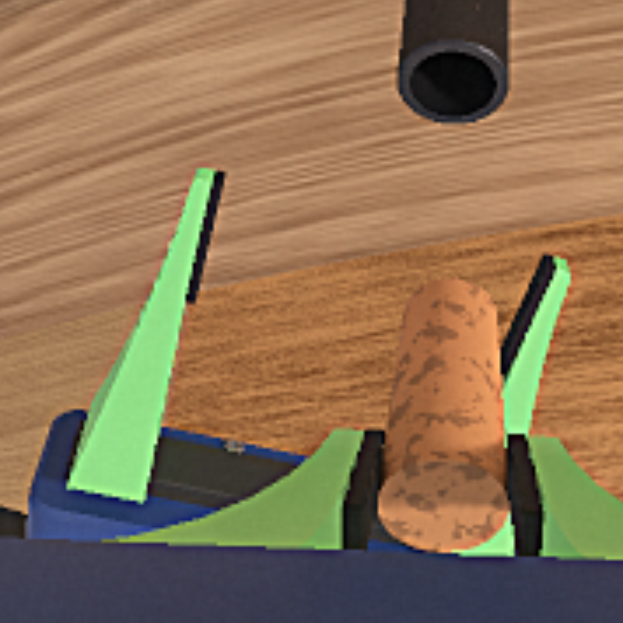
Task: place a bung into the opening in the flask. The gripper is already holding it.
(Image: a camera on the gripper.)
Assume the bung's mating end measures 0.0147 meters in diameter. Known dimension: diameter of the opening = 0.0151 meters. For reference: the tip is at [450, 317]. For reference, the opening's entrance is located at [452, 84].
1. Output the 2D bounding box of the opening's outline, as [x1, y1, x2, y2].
[409, 51, 496, 116]
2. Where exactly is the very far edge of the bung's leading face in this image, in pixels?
[448, 354]
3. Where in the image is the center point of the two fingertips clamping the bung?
[445, 453]
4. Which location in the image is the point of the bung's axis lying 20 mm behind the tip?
[446, 406]
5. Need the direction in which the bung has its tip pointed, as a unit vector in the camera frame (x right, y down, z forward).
[0.02, -0.74, 0.67]
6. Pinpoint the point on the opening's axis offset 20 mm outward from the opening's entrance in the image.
[449, 161]
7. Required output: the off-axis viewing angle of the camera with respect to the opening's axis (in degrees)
39
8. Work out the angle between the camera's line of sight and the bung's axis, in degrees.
36
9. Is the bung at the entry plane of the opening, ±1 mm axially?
no
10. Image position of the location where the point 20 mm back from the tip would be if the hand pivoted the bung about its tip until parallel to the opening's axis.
[445, 433]
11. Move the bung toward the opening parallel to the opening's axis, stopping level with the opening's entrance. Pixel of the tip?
[459, 85]
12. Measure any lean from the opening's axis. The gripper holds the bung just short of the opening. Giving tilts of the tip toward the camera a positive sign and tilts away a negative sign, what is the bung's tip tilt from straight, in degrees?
-16°
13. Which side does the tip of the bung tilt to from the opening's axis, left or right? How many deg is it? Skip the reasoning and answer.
0°
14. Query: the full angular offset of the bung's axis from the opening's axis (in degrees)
16
